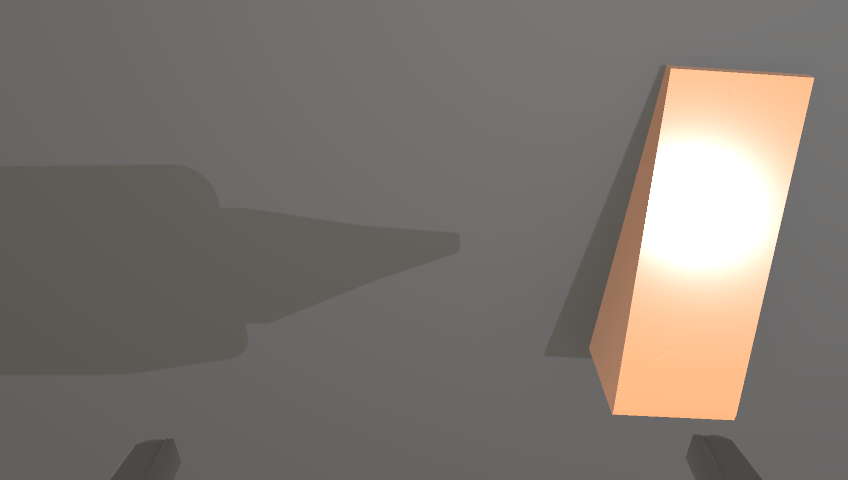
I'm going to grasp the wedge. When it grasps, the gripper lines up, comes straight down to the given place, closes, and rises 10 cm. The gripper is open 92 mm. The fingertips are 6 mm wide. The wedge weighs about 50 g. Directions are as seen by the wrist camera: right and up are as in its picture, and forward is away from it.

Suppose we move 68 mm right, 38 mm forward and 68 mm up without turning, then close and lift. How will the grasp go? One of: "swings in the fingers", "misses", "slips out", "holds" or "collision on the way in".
misses
